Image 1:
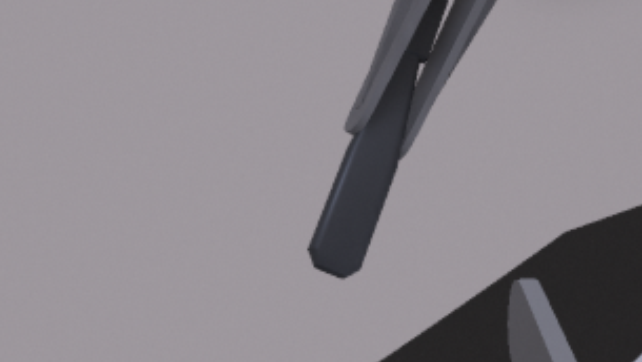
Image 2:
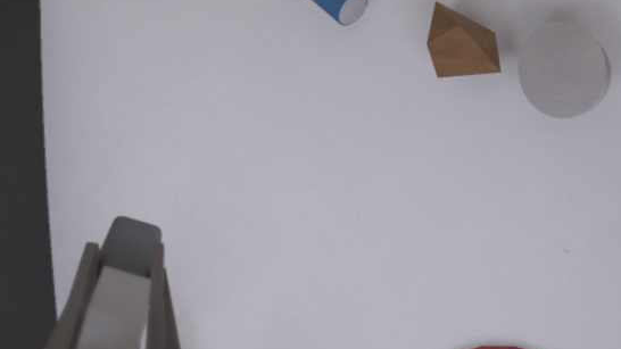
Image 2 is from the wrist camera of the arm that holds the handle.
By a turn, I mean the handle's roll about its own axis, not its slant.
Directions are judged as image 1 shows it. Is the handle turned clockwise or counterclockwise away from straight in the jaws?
counterclockwise

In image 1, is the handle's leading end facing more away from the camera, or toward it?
toward

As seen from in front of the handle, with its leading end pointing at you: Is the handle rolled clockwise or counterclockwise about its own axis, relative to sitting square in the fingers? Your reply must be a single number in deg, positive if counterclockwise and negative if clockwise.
+17

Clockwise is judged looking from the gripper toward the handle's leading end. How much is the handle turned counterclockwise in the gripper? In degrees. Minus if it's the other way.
-17
